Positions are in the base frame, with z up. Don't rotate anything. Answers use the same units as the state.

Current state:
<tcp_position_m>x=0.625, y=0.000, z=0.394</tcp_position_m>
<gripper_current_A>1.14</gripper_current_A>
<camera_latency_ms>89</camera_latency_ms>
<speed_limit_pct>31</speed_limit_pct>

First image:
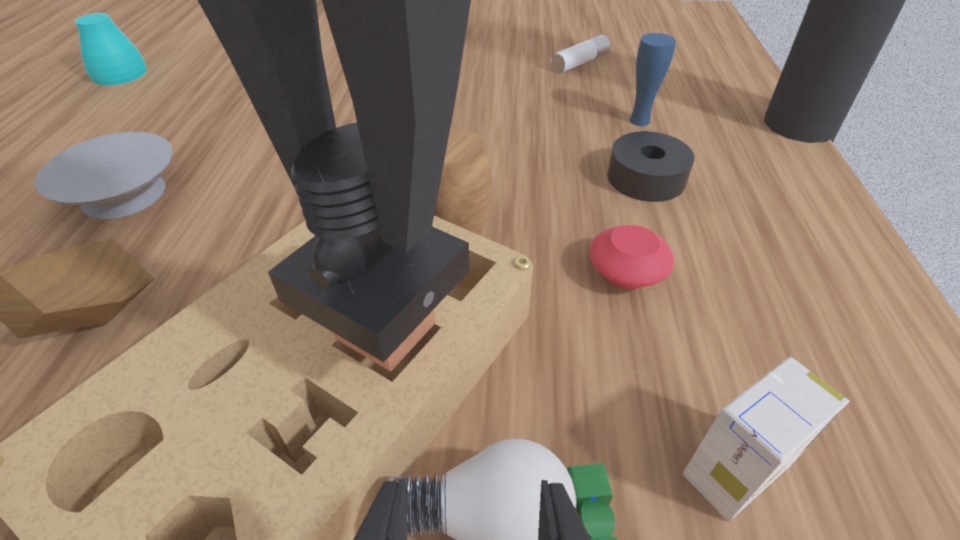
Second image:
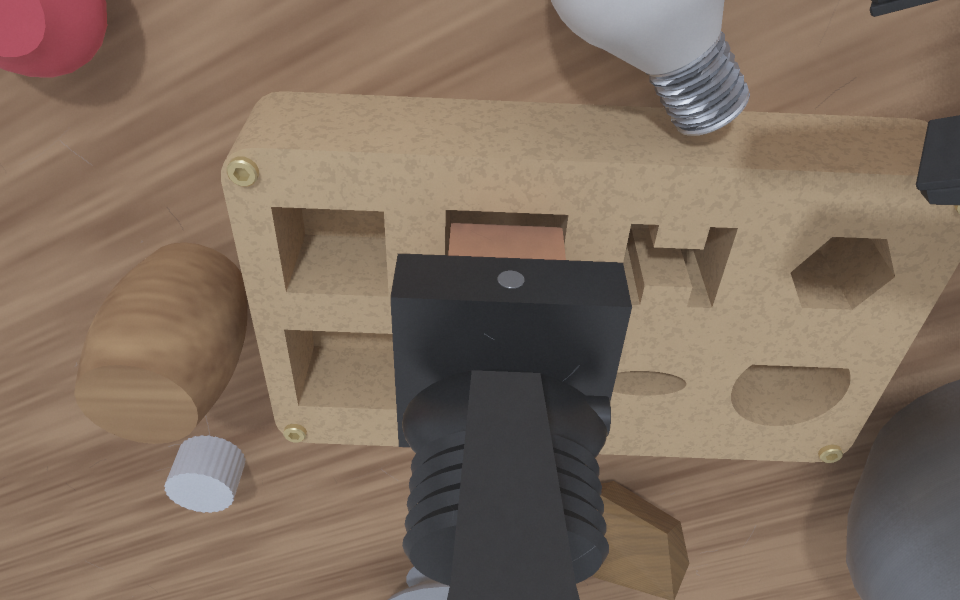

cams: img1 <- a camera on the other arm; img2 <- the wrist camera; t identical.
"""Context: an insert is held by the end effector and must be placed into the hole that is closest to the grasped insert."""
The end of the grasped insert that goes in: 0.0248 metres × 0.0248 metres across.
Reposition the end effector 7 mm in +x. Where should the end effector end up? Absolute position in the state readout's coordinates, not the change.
x=0.632, y=0.000, z=0.394

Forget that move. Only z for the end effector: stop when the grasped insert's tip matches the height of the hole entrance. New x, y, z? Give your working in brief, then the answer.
Now at x=0.625, y=0.000, z=0.394
Move by x=0.000, y=0.000, z=-0.002
x: 0.625 + 0.000 = 0.625
y: 0.000 + 0.000 = 0.000
z: 0.394 - 0.002 = 0.392
=> x=0.625, y=0.000, z=0.392
